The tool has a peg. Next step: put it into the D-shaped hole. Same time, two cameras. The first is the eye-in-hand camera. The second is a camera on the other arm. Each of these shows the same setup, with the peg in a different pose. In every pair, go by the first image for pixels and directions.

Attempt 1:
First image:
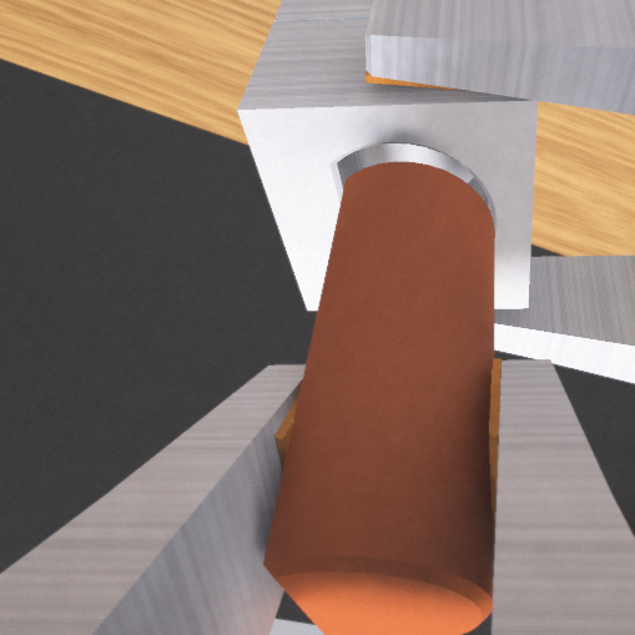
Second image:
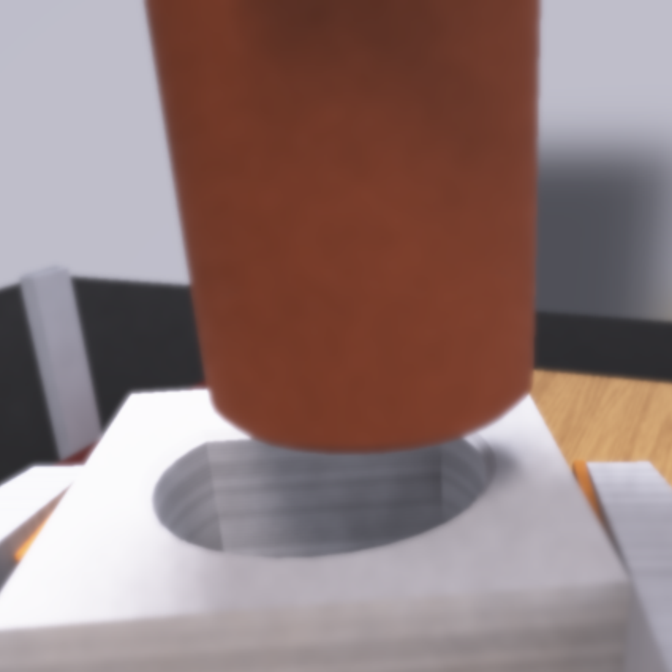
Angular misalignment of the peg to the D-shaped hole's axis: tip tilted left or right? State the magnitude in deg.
0°
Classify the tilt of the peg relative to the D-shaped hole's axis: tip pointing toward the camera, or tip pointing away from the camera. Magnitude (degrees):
0°
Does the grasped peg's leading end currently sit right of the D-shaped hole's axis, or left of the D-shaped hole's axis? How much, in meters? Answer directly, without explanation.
Right, 0.0013 m
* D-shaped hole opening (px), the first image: (403, 223)
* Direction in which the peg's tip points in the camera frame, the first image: [0.04, -0.81, 0.59]

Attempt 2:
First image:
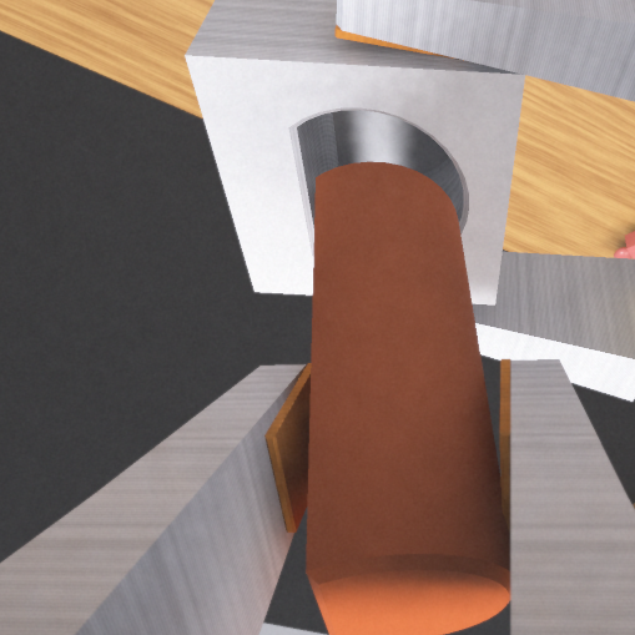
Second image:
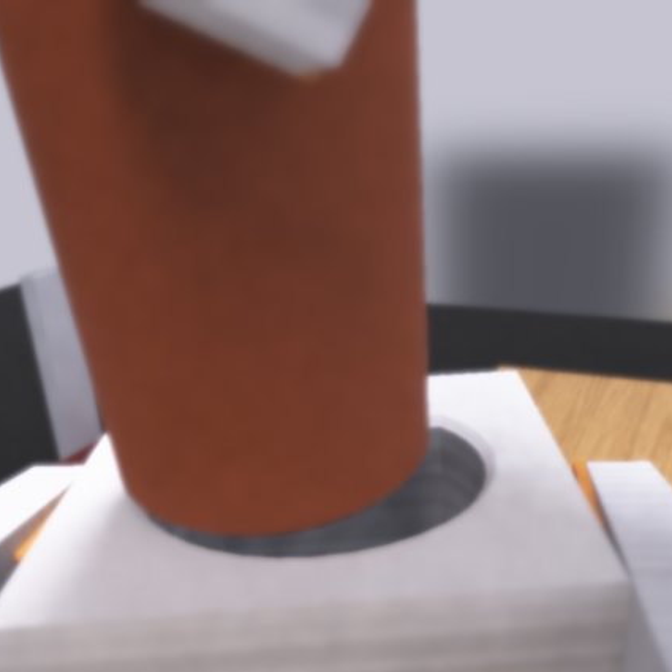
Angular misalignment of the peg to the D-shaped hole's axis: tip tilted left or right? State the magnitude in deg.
Left, 8°
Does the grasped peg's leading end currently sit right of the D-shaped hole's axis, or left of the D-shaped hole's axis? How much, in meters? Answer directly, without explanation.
Right, 0.0019 m
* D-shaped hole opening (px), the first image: (366, 201)
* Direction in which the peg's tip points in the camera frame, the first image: [-0.10, -0.81, 0.58]

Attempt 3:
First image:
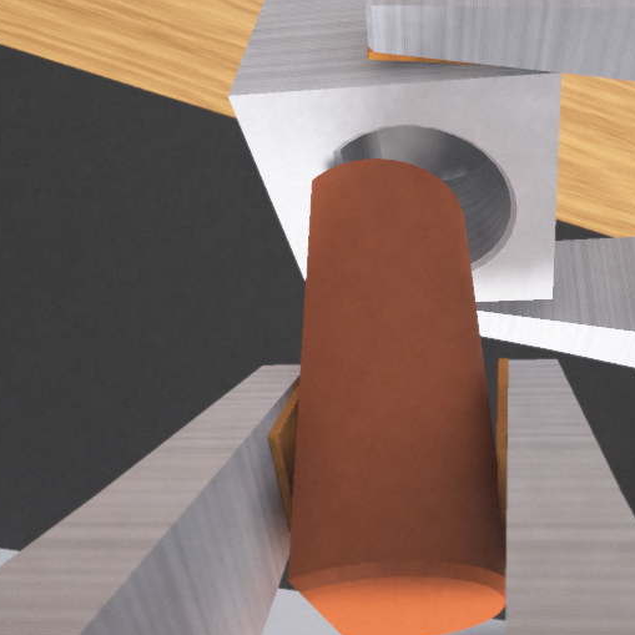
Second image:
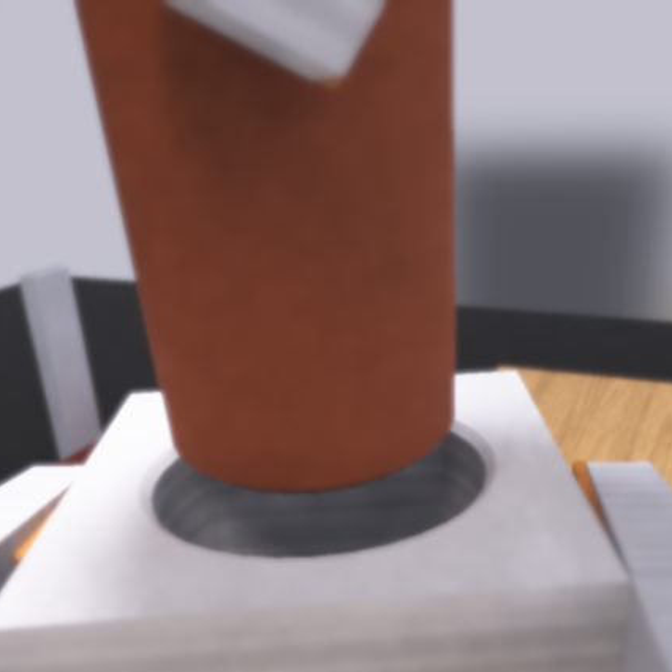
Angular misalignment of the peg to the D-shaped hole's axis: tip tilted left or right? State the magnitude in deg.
Left, 7°
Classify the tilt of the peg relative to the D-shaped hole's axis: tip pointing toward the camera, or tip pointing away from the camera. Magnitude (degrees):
Away, 2°
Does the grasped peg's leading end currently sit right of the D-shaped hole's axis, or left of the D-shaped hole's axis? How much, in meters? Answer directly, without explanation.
Left, 0.0058 m
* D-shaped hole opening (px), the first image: (414, 213)
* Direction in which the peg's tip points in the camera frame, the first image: [-0.08, -0.82, 0.56]

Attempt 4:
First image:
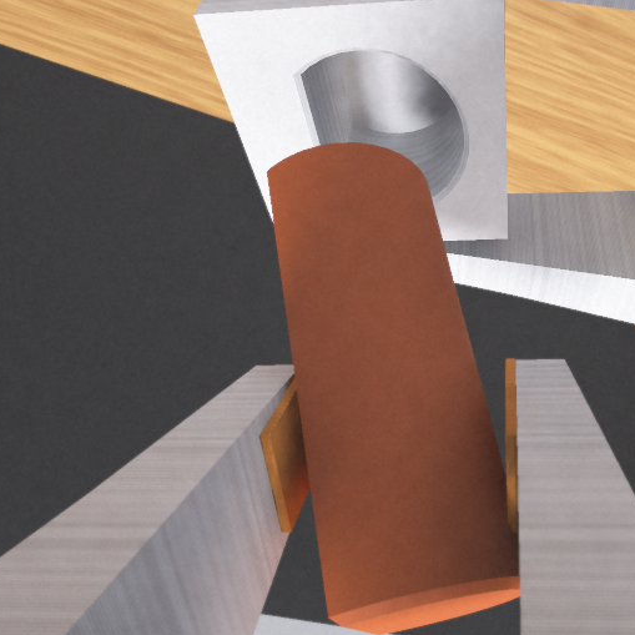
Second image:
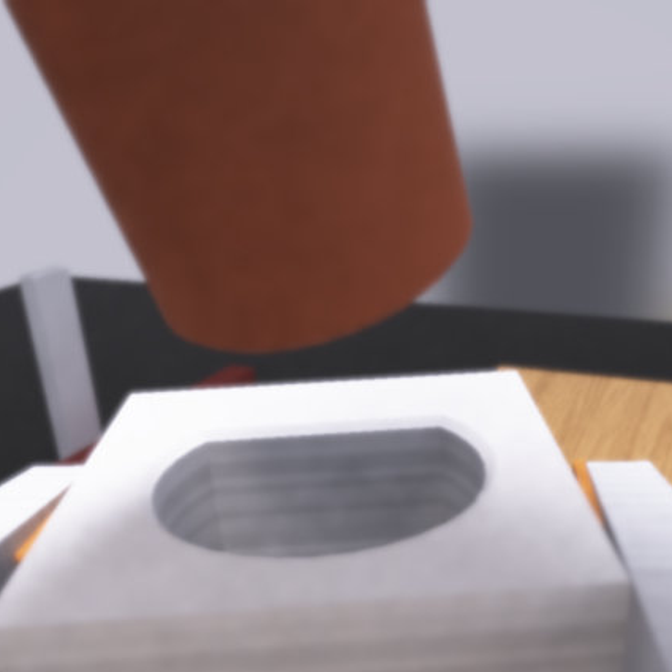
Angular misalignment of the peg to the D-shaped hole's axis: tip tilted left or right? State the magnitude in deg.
Left, 18°
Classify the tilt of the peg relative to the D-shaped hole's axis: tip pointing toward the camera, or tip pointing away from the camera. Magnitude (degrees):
Toward, 7°
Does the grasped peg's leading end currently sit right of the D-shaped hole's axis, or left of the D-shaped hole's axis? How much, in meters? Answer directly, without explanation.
Left, 0.0034 m
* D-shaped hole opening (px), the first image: (373, 142)
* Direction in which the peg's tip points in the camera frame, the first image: [-0.22, -0.89, 0.41]
